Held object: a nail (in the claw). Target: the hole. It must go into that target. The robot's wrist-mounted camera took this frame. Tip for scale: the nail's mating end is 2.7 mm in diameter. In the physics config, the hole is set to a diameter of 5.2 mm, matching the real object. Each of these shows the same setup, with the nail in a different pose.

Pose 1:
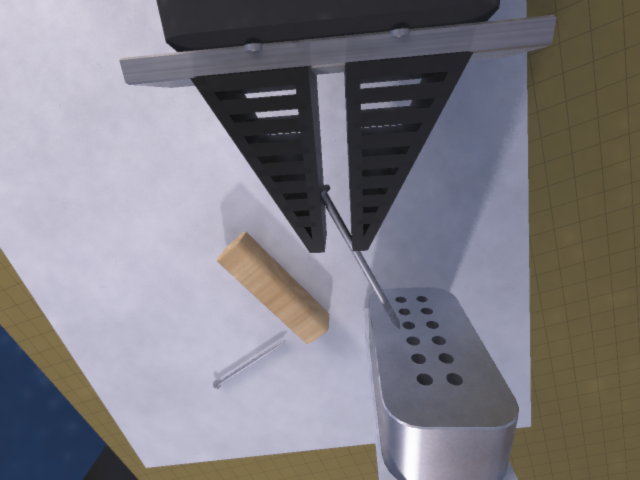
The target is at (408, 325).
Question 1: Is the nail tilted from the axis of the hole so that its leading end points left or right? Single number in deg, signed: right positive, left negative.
23

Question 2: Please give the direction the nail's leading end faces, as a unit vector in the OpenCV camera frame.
[0.48, 0.78, 0.39]

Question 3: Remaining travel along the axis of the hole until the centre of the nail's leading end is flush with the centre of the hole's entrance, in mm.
4.7 mm

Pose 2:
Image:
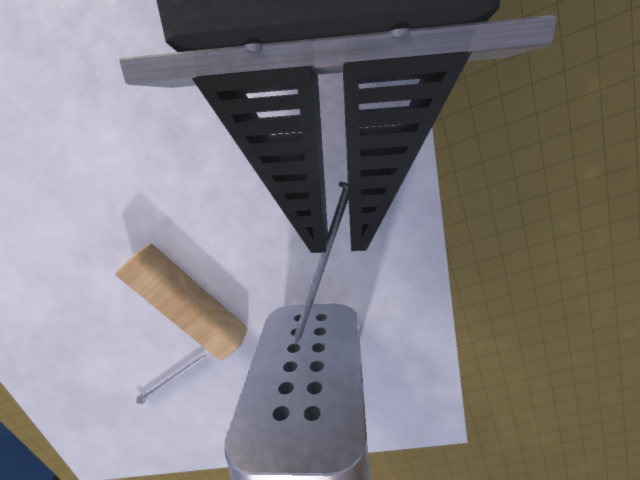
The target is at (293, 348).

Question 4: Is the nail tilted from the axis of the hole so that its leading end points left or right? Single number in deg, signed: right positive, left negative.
-21

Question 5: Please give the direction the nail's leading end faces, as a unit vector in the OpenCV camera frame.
[-0.29, 0.90, 0.34]

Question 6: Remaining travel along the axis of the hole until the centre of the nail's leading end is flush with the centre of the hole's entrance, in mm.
2.6 mm

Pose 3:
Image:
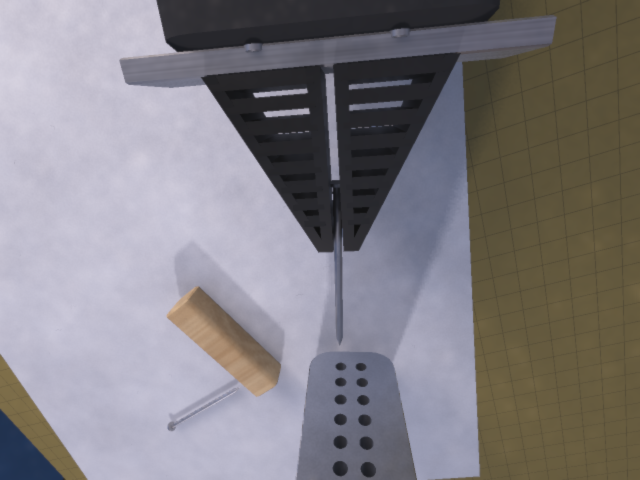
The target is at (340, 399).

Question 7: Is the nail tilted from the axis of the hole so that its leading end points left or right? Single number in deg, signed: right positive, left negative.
0

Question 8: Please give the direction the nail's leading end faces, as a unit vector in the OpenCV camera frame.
[0.04, 0.92, 0.39]

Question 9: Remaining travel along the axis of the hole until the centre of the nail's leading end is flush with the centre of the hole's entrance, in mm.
29.7 mm

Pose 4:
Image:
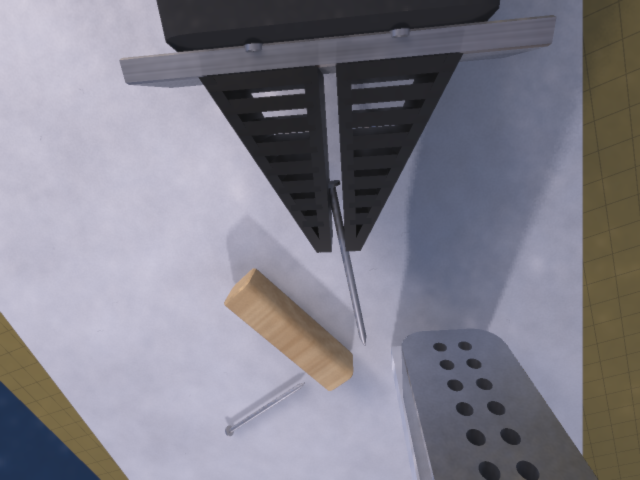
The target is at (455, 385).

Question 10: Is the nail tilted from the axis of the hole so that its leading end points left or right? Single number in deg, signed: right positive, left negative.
6

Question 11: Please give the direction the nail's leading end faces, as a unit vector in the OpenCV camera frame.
[0.22, 0.91, 0.35]

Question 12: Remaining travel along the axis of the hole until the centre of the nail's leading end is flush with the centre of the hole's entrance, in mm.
8.2 mm

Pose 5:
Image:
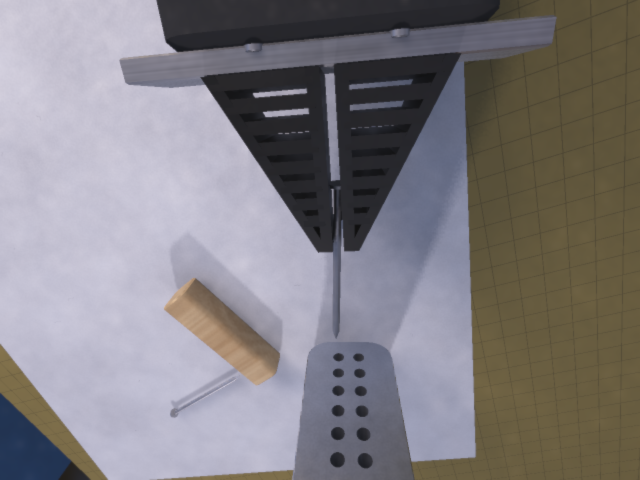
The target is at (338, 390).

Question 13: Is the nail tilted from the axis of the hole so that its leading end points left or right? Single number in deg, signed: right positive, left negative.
-2

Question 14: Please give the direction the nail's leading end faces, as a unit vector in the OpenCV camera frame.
[0.01, 0.89, 0.46]

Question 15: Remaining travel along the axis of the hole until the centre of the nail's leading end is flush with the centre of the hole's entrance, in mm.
27.5 mm

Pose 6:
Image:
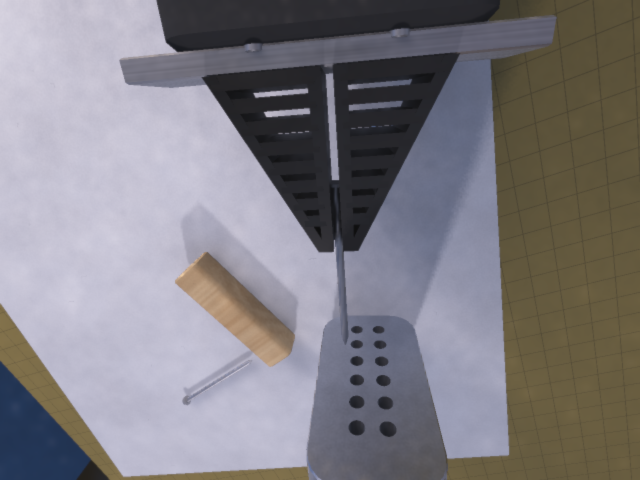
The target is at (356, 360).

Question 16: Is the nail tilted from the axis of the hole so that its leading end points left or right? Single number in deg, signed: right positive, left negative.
0

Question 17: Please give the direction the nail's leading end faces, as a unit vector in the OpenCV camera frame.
[0.08, 0.92, 0.39]

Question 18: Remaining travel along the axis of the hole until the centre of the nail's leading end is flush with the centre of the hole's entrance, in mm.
7.8 mm

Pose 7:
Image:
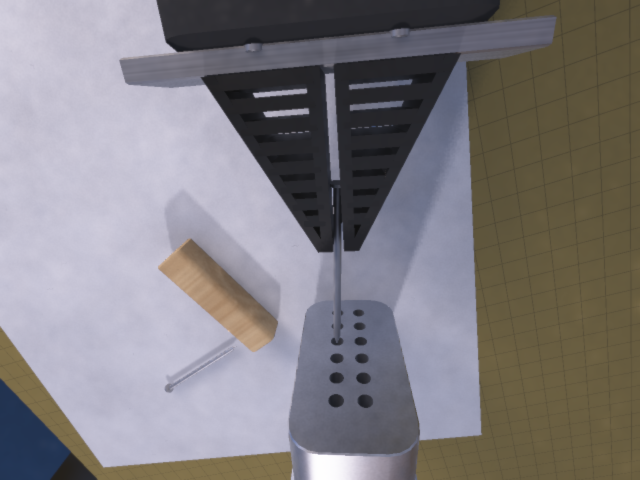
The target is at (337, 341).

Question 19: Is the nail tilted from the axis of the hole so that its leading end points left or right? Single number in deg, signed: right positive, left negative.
-2

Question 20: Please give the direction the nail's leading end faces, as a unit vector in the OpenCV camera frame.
[0.02, 0.91, 0.41]

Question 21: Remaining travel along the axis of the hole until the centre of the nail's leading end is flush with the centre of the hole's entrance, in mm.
4.1 mm

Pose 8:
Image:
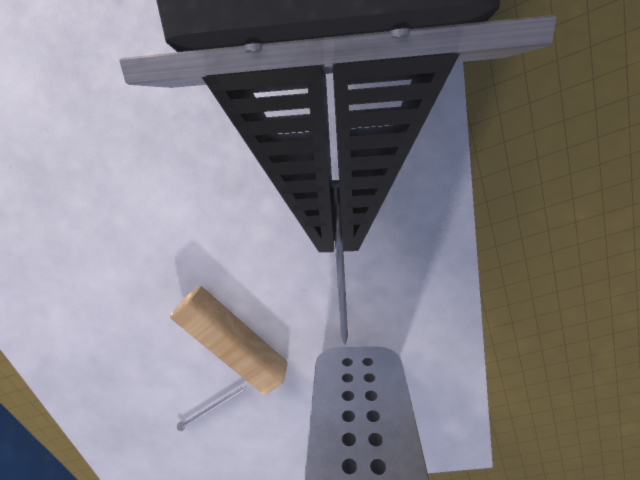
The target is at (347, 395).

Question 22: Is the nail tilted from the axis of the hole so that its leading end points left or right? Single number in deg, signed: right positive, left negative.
0

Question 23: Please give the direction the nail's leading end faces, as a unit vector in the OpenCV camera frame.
[0.08, 0.92, 0.39]

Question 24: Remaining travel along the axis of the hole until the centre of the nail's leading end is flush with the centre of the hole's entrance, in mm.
26.5 mm
